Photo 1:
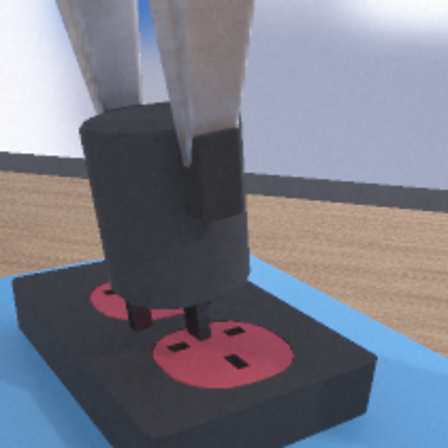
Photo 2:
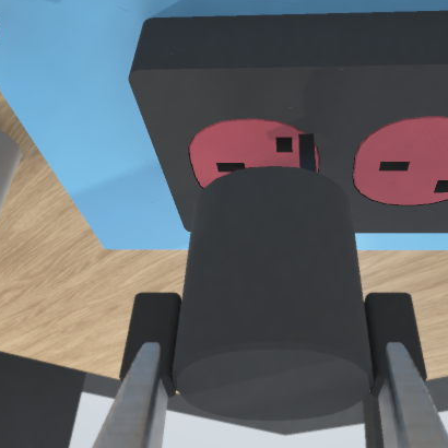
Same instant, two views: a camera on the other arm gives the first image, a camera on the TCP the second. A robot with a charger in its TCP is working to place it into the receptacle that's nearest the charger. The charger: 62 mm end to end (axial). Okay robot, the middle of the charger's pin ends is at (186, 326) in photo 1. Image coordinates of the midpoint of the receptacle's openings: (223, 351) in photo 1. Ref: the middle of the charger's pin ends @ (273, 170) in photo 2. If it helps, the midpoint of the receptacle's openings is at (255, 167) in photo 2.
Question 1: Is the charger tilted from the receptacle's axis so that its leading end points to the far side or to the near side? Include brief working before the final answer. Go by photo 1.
If it were straight, the charger would be seen about 63° from end-on
It's seen about 61° from end-on
Its tail end leans 63 - 61 = 2° to the near side, so its leading end points to the far side
So: far side
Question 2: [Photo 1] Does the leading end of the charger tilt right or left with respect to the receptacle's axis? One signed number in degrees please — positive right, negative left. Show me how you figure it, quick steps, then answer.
Leading end at (186, 326)
50 mm back along its center line: (165, 163)
If it were straight, that would be at (187, 161)
The difference has a component of 22.4 px left
At about 3.72 px/mm, that's 22.4 / 3.72 = 6.0 mm
Its tail end leans asin(6.0 / 50) = 7° that way, so its leading end points right
So: 7
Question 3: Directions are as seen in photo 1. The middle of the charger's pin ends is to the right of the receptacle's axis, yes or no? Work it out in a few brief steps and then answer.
Leading end at (186, 326), receptacle at (223, 351)
Gap along the axis ≈ 8.4 mm
Pushed straight in, it lands at (186, 350)
Its miss has a component of 36.8 px left
Scale that way ≈ 3.11 px/mm
Offset = 36.8 / 3.11 = 11.8 mm
So: no
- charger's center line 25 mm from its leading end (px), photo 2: (273, 241)
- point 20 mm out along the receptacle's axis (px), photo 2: (251, 222)
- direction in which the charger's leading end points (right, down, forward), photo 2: [0.00, -0.74, 0.68]
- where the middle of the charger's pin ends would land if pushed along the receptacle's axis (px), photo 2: (274, 147)
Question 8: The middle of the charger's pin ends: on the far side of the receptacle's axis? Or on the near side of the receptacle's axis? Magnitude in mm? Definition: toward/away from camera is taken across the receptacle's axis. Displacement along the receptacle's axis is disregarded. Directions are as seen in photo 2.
near side, 10.5 mm
